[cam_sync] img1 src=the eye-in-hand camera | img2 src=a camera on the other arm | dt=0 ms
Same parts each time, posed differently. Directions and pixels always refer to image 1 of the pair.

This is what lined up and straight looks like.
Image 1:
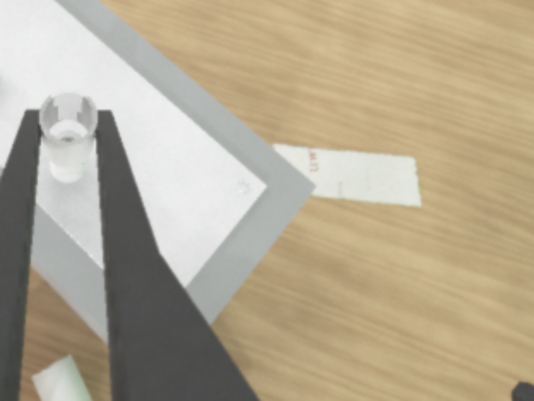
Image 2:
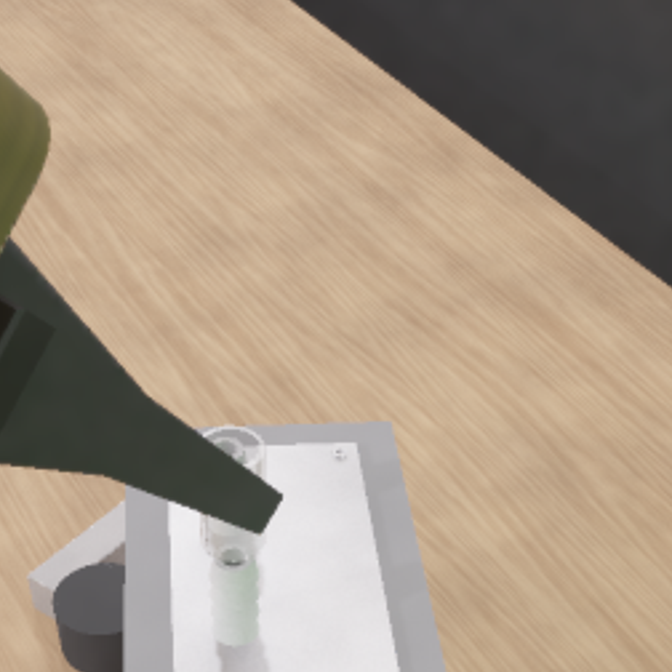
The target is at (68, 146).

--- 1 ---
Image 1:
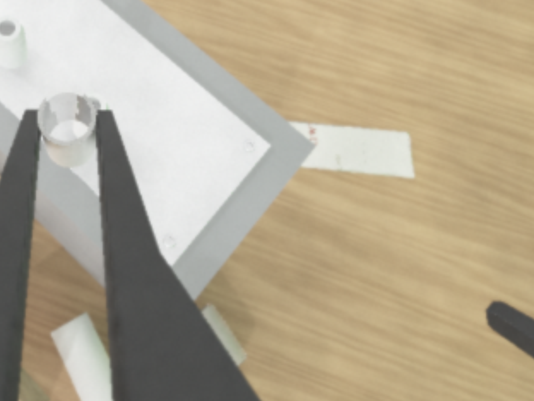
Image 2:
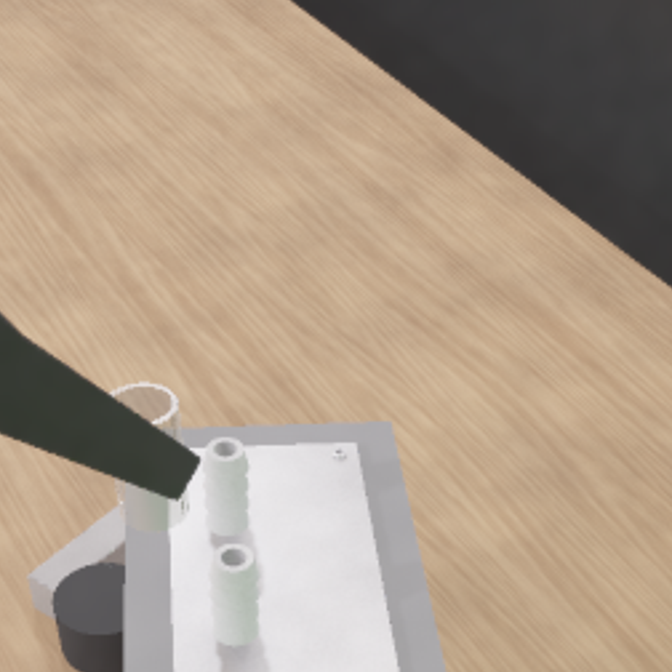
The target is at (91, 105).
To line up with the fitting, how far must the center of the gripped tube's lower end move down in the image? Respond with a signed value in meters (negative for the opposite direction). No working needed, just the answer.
-0.0166
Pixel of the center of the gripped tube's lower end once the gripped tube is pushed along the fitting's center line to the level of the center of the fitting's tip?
(70, 157)

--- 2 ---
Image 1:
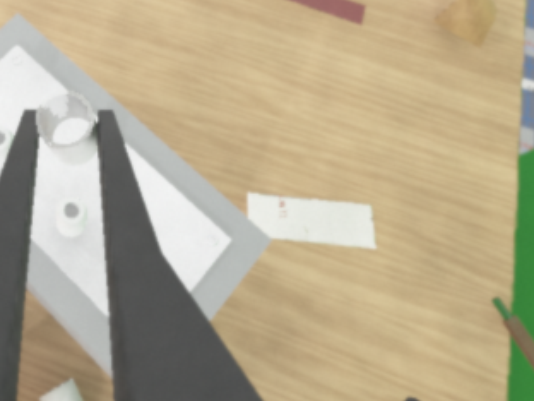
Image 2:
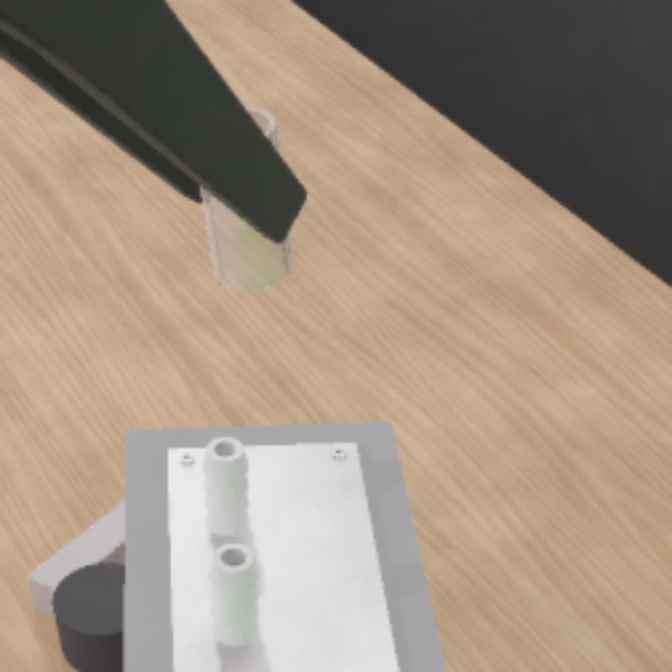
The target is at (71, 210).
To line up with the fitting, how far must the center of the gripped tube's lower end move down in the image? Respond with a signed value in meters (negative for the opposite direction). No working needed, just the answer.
+0.0073
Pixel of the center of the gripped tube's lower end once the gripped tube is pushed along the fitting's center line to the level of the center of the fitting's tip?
(72, 190)

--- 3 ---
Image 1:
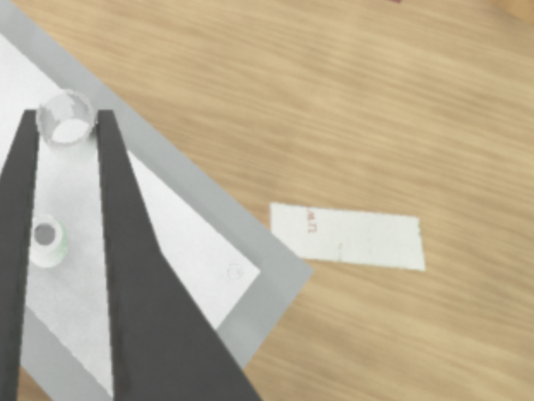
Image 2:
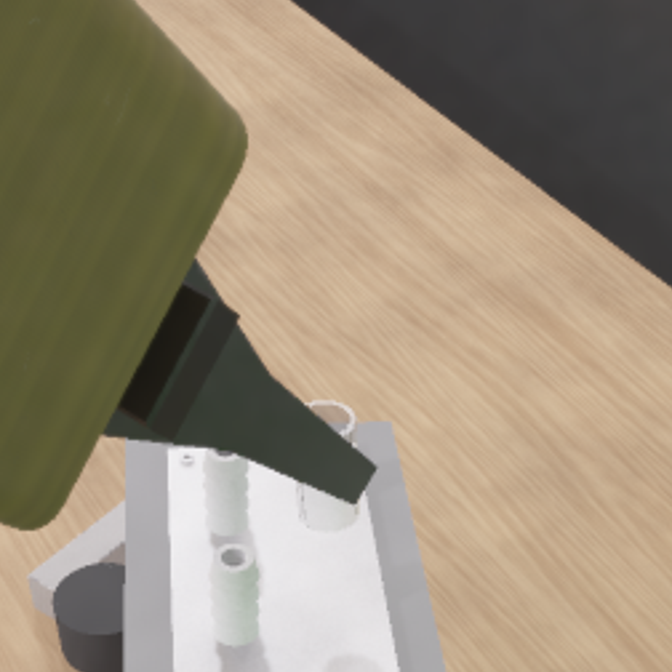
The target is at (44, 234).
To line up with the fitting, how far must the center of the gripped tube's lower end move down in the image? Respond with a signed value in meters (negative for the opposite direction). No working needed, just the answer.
+0.0249
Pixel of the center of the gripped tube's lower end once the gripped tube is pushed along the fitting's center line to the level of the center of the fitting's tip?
(73, 142)
